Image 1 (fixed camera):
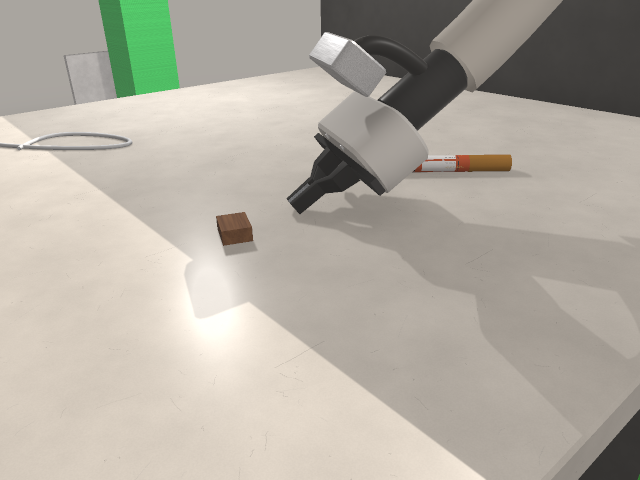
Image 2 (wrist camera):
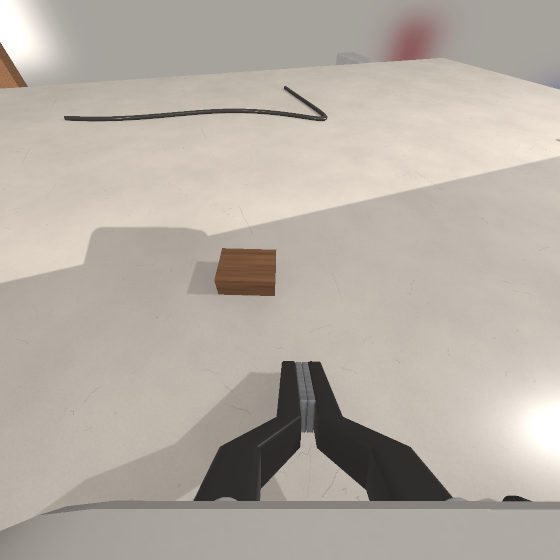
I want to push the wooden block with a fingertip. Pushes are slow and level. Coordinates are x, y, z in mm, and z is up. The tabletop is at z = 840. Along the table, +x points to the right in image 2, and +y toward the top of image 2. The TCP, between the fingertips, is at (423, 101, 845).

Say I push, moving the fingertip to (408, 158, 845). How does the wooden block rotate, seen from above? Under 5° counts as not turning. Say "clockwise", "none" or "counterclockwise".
counterclockwise

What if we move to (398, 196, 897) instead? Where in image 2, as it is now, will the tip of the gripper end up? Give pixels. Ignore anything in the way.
(246, 135)

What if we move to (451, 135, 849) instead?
(358, 300)

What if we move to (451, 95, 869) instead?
(402, 370)

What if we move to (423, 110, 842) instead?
(299, 357)
